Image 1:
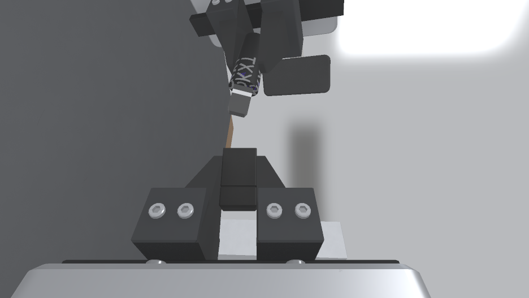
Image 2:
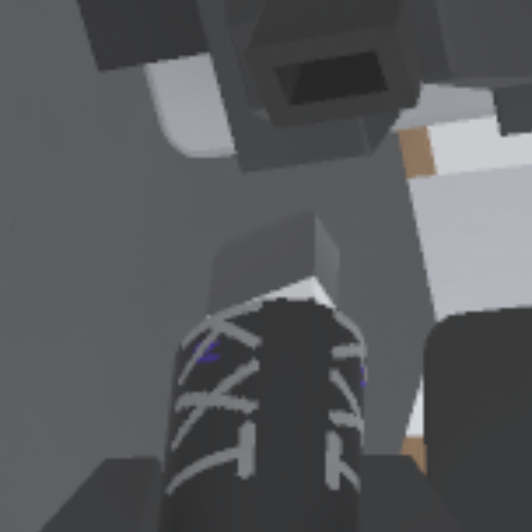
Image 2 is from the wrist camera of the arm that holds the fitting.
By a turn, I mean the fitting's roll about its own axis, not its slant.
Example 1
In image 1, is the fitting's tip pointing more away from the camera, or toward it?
toward
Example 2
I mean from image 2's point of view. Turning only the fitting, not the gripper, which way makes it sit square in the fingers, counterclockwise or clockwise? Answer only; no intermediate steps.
clockwise
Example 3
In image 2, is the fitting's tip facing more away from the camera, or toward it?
away
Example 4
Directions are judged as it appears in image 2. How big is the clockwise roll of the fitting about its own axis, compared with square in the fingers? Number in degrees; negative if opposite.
-26
